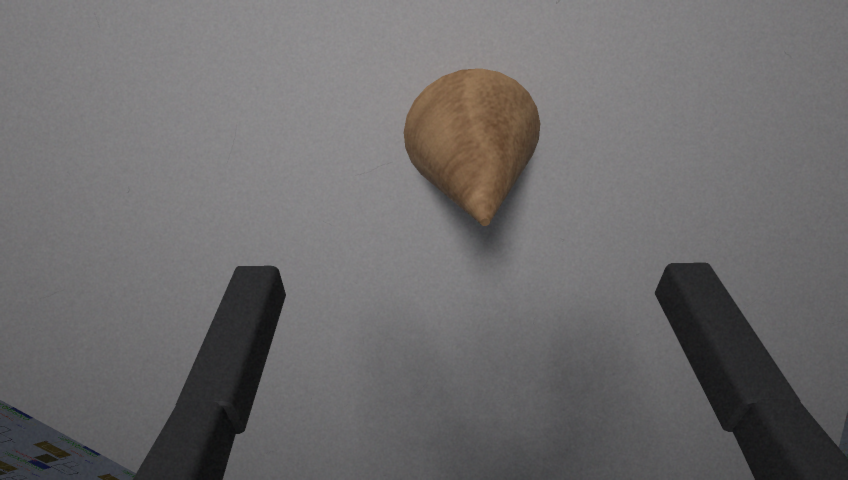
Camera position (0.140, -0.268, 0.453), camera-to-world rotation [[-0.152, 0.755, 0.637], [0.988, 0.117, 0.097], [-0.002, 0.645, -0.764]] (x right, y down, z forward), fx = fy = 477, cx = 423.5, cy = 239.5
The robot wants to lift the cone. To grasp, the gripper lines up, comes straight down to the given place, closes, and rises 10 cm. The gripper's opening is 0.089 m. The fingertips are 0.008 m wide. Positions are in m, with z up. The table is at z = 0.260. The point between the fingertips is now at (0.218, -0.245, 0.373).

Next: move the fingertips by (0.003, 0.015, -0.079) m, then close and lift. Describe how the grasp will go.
It slips out as the fingers close.

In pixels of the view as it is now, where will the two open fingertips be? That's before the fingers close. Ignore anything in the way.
(372, 140) and (612, 138)
